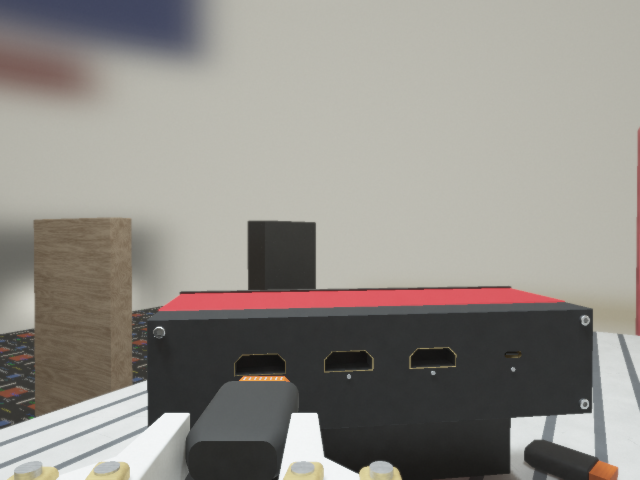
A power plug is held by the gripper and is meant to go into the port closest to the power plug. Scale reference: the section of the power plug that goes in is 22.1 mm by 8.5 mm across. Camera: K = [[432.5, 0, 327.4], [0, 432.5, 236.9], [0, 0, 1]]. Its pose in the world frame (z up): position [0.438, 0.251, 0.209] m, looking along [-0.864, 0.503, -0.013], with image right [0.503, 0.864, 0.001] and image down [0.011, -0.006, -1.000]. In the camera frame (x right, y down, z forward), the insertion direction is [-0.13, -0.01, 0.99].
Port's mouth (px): [260, 364]
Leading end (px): [264, 388]
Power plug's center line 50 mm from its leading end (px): [234, 457]
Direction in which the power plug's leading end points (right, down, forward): [0.00, 0.00, 1.00]
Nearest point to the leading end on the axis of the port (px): [257, 396]
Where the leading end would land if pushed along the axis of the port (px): [265, 358]
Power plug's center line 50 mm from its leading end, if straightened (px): [261, 458]

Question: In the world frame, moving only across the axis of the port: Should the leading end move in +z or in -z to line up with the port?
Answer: -z

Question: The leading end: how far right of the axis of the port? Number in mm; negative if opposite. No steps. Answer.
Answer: +2.2

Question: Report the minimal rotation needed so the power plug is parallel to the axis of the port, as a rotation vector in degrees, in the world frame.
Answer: [0, 1, 8]

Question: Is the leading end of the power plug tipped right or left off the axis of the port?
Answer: Right

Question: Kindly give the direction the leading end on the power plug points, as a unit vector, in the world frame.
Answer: [-0.86, 0.50, -0.01]

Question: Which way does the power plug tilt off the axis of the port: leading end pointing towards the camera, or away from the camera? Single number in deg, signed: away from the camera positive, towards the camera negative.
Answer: 0

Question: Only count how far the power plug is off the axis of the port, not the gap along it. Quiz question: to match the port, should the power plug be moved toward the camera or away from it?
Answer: Away from it

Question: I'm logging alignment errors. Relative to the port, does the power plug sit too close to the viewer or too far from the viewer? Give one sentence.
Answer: It sits too close to the viewer.
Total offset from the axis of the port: 3.7 mm
